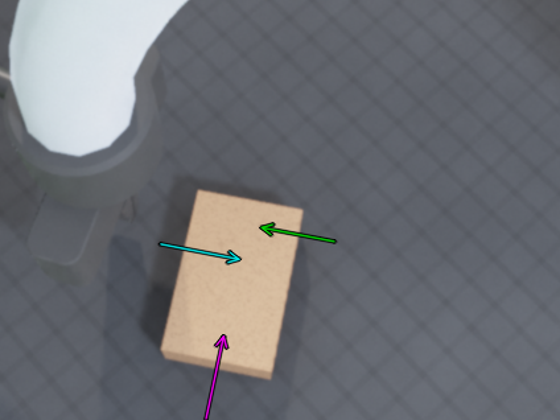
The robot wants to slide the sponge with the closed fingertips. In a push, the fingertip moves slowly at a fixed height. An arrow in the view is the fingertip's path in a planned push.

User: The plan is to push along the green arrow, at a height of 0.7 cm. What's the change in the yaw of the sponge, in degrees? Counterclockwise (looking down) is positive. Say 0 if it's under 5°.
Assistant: 25
